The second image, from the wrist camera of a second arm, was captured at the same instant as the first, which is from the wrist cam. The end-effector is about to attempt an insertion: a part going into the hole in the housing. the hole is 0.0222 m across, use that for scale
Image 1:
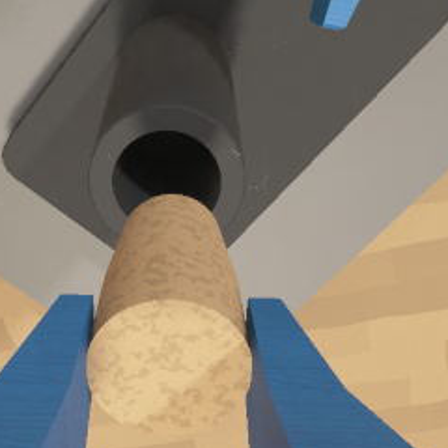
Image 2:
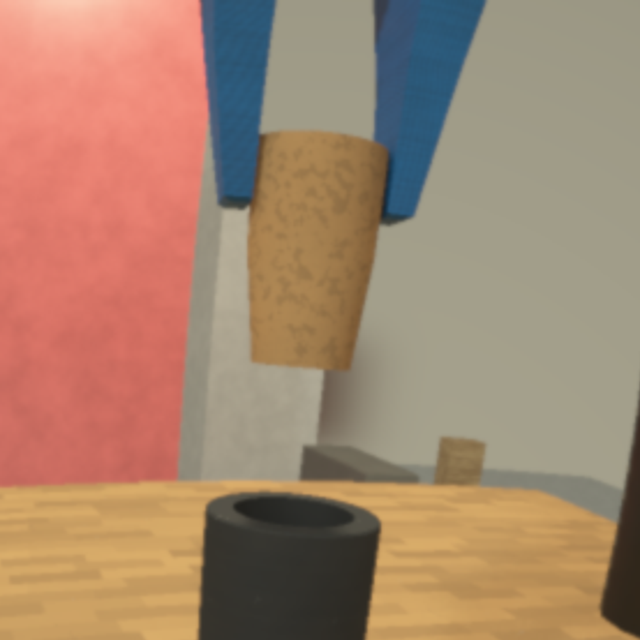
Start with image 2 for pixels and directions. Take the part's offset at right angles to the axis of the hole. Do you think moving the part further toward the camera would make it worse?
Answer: Yes
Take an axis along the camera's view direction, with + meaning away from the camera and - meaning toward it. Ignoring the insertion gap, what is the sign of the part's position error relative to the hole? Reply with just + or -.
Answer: -
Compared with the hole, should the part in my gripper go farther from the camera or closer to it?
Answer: It should go farther from the camera.
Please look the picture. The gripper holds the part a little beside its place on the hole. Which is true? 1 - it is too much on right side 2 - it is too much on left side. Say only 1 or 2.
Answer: 2
